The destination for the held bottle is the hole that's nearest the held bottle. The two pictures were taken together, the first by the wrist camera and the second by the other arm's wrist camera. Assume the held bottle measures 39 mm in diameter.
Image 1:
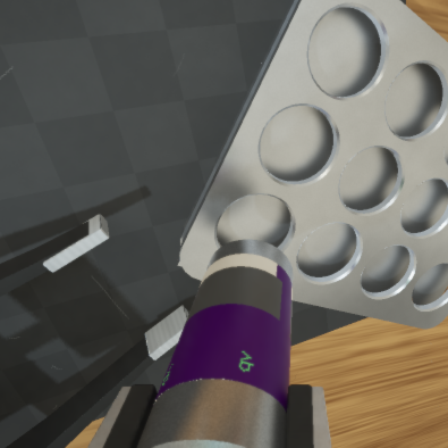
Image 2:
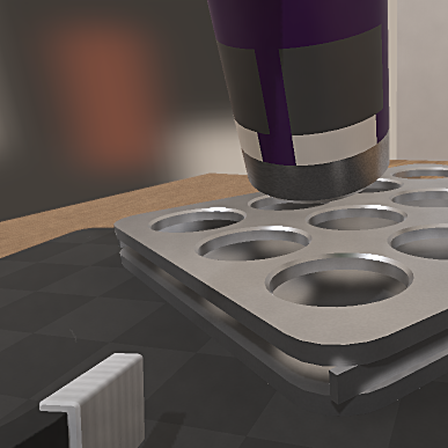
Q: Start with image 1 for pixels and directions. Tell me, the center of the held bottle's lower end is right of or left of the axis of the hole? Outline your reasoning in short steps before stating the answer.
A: Leading end at (251, 270), hole at (256, 231)
Gap along the axis ≈ 34.9 mm
Pushed straight in, it lands at (240, 232)
Its miss has a component of 16.0 px left
Scale that way ≈ 1.8 px/mm
Offset = 16.0 / 1.8 = 8.9 mm
Final answer: Left

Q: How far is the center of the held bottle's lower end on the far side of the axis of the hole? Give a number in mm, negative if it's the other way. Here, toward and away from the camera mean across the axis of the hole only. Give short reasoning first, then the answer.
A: Image 1: leading end at (251, 270), hole at (256, 231)
Image 2: leading end at (318, 169), hole at (338, 276)
Let g be the gap along the axis, d the offset away from image 1's camera, and s the offset to the right in image 1
s ≈ -8.9 mm
In image 1 it looks 16.0 mm out along the axis: 0.53 g + 0.84 d + 0.04 s = 16.0
In image 2 it looks 29.6 mm out along the axis: 0.93 g - 0.06 d + 0.35 s = 29.6
Solving: g = 35.0 mm, d = -2.6 mm
Final answer: -2.6

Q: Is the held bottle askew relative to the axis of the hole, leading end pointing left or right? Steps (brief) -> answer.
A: Leading end at (251, 270)
50 mm back along its center line: (228, 380)
If it were straight, that would be at (278, 365)
The difference has a component of 53.9 px left
At about 3.27 px/mm, that's 53.9 / 3.27 = 16.5 mm
Its tail end leans asin(16.5 / 50) = 19° that way, so its leading end points right
Final answer: Right
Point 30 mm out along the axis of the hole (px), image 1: (268, 261)
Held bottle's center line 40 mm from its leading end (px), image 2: (298, 6)
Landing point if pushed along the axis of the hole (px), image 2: (325, 286)
